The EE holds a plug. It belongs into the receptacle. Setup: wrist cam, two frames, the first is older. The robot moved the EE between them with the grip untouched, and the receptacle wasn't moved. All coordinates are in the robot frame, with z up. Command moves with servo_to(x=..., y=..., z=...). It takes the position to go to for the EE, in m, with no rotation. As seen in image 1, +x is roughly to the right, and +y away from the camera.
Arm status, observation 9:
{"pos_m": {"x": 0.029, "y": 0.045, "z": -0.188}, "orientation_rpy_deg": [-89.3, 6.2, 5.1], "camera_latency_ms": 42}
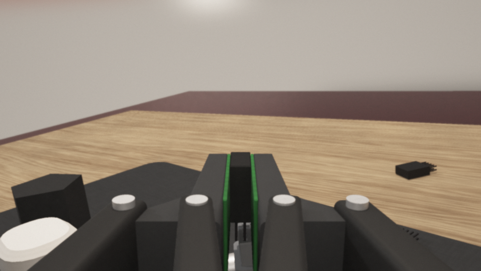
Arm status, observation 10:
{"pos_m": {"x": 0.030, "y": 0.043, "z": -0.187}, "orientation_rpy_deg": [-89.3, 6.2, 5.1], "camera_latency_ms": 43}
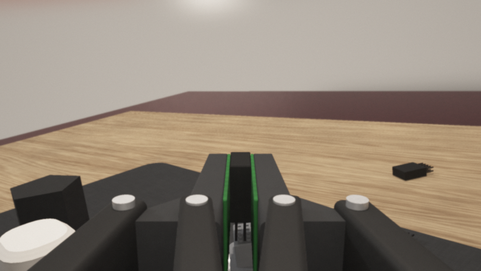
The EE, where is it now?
{"x": 0.030, "y": 0.043, "z": -0.187}
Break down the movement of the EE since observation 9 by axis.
{"x": 0.001, "y": -0.002, "z": 0.001}
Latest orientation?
[-89.3, 6.2, 5.1]
